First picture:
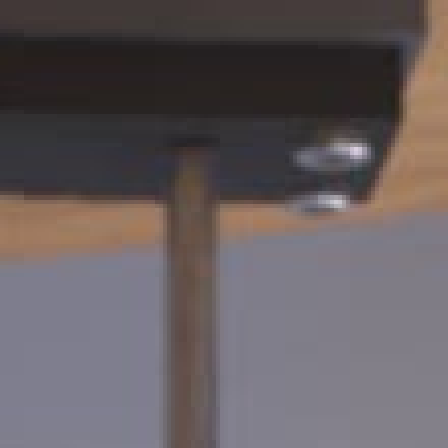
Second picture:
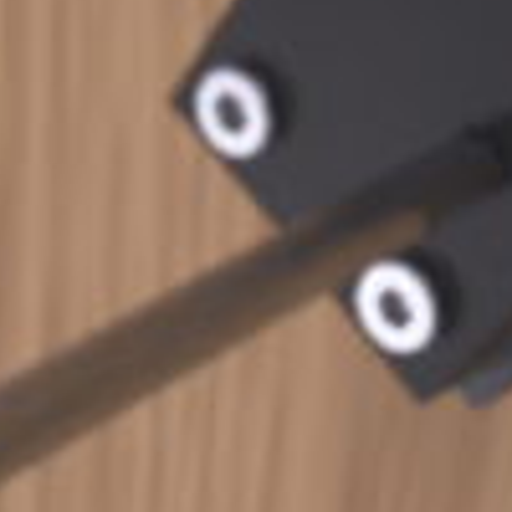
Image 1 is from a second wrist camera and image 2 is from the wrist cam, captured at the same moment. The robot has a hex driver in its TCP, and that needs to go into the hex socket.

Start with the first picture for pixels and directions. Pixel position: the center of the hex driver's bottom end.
[192, 148]

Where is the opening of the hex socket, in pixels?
[193, 145]

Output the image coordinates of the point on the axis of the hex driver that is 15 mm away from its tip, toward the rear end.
[191, 316]

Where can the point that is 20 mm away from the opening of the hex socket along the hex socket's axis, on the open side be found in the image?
[190, 373]

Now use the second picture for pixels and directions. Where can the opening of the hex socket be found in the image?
[477, 161]

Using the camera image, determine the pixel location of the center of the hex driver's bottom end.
[477, 163]

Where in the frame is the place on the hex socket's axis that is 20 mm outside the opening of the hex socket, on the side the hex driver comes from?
[288, 246]

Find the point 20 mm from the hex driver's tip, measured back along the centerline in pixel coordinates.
[298, 264]

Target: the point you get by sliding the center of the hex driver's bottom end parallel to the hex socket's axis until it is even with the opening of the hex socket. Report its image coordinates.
[479, 162]

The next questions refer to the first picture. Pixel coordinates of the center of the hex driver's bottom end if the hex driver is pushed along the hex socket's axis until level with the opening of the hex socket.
[192, 145]

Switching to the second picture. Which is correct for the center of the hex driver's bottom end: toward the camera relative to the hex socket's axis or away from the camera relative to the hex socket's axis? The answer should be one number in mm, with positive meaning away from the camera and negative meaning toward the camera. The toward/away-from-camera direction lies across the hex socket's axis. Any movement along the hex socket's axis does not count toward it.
-0.1

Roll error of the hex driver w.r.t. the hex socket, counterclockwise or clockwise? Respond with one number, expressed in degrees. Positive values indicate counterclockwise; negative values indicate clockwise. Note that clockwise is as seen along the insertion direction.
1.5

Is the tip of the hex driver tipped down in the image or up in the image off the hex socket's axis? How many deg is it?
2.9° up

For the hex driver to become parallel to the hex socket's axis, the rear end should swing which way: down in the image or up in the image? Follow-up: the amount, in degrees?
2.9° up

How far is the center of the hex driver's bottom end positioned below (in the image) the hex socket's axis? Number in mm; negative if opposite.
0.1

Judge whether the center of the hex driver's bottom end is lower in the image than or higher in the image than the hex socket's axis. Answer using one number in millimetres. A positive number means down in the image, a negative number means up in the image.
0.1
